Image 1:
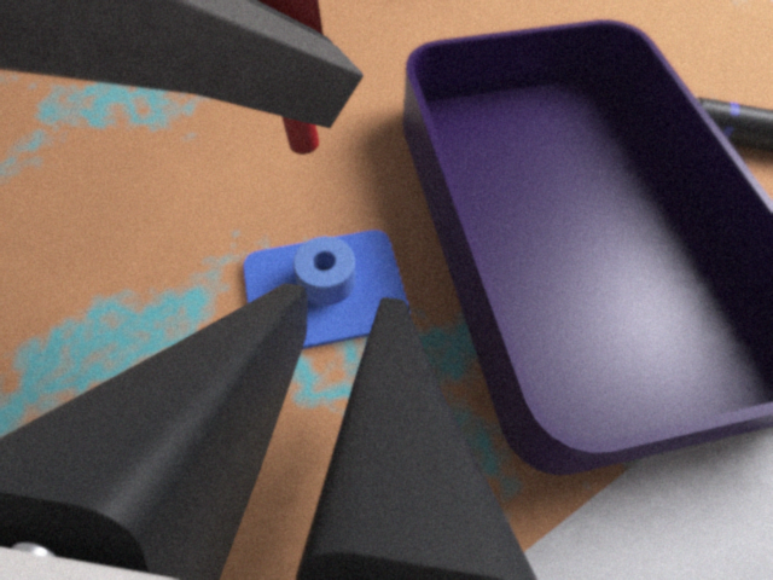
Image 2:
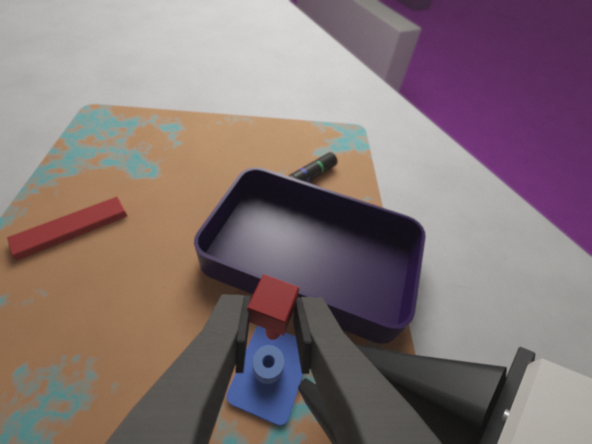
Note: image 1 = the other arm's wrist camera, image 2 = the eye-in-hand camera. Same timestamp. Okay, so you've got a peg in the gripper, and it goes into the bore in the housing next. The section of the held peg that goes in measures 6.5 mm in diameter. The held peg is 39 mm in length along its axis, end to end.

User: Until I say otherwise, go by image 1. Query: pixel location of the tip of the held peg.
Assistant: [304, 143]
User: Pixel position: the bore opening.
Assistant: [323, 260]
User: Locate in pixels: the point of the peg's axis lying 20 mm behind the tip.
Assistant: [285, 61]
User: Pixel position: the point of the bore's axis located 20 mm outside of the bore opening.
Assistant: [317, 219]
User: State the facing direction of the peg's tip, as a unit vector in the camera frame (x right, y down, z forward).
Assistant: [0.03, 0.49, 0.87]
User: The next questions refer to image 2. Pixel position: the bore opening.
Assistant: [268, 361]
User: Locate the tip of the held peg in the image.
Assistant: [273, 332]
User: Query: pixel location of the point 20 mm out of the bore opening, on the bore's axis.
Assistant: [269, 350]
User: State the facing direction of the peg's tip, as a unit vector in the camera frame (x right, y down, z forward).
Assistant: [-0.06, 0.59, 0.81]
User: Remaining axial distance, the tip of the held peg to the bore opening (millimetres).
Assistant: 48.0 mm
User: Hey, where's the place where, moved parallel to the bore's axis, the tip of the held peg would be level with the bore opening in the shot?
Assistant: [270, 362]
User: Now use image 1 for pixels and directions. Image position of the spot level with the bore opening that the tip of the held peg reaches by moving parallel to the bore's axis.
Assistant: [323, 264]
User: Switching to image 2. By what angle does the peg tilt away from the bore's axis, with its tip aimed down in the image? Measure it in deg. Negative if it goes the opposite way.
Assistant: -2
